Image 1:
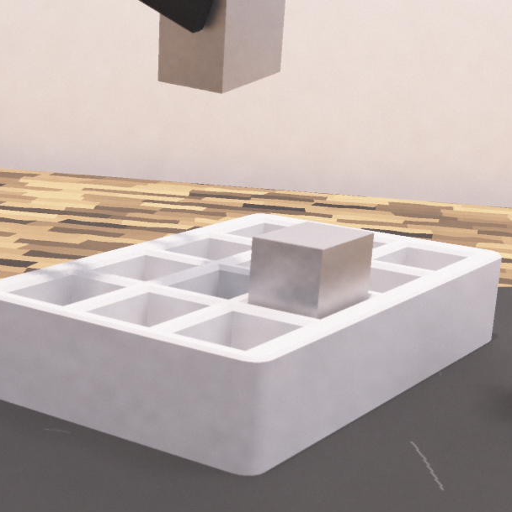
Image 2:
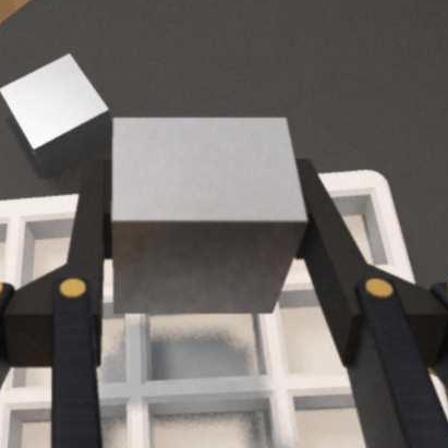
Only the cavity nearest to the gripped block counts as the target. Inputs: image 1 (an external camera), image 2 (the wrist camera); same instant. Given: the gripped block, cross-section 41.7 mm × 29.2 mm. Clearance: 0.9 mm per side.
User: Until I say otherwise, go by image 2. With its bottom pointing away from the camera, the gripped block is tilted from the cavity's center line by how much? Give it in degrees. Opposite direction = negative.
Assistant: -4

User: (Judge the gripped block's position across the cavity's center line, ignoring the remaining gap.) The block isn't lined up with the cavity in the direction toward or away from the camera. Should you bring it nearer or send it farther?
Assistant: Farther

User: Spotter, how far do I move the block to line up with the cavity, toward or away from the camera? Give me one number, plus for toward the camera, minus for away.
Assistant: -7.2 mm

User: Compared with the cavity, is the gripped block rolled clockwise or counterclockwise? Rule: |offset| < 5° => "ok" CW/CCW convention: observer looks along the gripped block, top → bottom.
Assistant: ok
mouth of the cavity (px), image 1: (223, 280)
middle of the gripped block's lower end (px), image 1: (219, 76)
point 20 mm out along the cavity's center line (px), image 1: (226, 232)
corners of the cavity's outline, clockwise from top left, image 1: (160, 283), (219, 265), (283, 277), (226, 297)
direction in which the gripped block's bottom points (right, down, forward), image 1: [0.00, 0.90, 0.44]
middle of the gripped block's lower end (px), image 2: (189, 264)
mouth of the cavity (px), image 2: (202, 334)
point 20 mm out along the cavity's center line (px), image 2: (199, 315)
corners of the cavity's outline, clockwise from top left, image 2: (144, 298), (256, 290), (267, 373), (146, 379)
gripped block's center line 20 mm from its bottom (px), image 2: (195, 225)
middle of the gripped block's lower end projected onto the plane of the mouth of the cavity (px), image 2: (204, 353)
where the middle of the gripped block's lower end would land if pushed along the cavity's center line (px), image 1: (208, 277)

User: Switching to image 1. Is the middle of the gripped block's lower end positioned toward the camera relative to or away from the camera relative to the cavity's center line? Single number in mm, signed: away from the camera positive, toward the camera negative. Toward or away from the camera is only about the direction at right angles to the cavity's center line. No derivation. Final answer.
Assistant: 3.9

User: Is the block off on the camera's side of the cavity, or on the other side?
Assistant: the other side

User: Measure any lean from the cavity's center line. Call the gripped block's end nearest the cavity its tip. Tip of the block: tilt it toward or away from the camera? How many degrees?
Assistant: Toward, 10°
